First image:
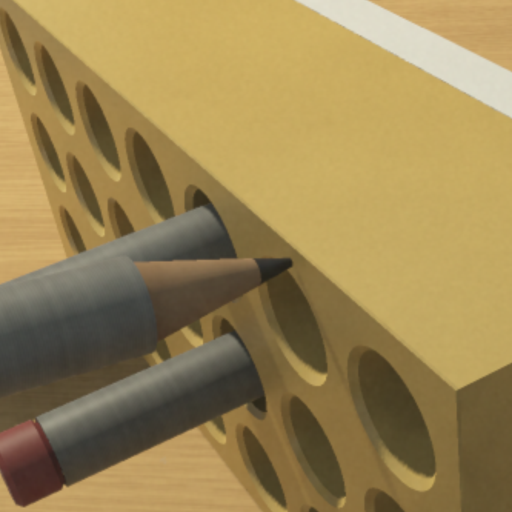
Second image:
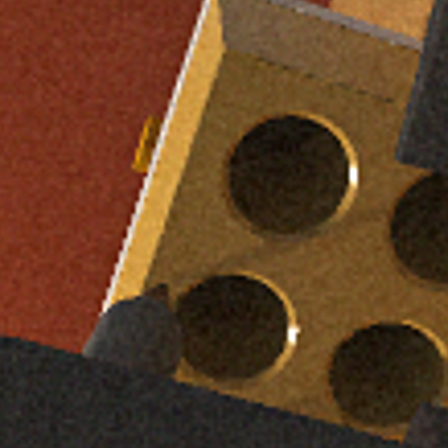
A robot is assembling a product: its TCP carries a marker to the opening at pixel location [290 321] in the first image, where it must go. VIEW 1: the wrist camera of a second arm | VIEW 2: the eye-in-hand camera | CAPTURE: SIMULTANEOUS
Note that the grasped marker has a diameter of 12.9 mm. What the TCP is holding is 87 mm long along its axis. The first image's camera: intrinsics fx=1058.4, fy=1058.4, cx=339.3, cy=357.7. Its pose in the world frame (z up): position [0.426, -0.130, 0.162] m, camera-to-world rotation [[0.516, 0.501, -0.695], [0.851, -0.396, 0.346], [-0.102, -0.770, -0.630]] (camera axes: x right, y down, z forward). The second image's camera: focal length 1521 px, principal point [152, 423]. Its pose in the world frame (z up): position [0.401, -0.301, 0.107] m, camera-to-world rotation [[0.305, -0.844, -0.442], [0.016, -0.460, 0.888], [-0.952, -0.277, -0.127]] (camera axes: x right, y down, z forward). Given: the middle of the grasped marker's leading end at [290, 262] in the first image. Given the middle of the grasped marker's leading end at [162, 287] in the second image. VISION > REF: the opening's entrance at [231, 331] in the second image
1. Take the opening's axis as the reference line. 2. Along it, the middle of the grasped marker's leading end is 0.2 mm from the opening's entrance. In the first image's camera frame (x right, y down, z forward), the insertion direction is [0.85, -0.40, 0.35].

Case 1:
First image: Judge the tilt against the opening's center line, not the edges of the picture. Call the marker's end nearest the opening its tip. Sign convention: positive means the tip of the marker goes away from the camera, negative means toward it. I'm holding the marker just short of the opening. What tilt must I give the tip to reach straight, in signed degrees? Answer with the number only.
-5

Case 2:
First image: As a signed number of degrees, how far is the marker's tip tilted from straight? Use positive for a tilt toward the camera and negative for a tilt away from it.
-5°

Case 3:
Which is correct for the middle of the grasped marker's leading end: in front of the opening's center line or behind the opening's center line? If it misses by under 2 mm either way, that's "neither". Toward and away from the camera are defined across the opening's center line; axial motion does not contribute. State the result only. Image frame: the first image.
In front

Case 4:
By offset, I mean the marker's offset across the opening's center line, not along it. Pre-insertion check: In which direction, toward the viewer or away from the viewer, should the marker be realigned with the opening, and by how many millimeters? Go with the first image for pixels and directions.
Away from the viewer, 10.8 mm

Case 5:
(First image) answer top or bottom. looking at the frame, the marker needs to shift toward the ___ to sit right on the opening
bottom

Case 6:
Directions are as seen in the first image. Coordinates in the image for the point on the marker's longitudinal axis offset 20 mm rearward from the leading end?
[154, 299]

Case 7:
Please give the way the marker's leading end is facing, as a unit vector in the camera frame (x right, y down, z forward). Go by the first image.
[0.86, -0.28, 0.43]

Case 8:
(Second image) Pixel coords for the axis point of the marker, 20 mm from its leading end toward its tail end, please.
[142, 333]

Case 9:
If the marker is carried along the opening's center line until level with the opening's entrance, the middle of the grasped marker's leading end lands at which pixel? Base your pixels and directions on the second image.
[162, 286]

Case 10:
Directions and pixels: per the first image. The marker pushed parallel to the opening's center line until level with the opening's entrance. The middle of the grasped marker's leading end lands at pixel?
[292, 261]
